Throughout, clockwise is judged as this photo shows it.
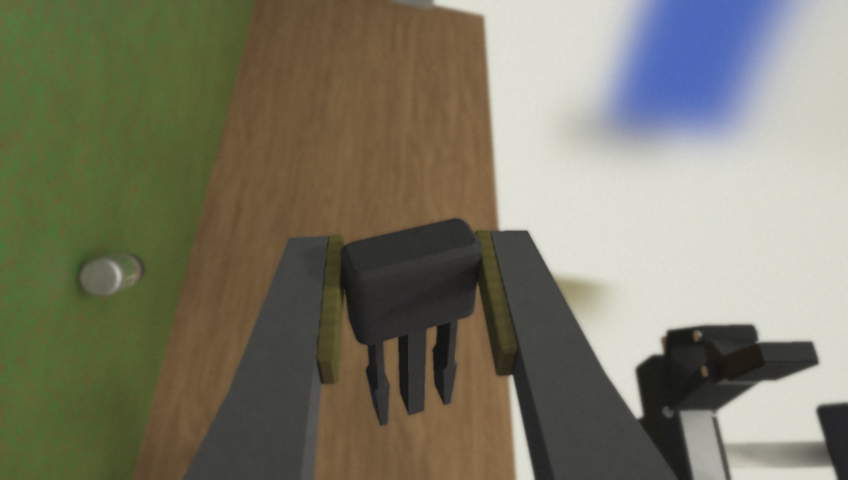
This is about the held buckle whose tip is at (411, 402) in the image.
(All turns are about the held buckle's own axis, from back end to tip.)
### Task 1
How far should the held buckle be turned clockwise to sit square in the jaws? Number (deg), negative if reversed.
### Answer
+16.9

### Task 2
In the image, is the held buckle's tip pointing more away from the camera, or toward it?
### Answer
Away

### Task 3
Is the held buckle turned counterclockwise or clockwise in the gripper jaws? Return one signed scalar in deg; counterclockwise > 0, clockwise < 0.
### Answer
+16.9
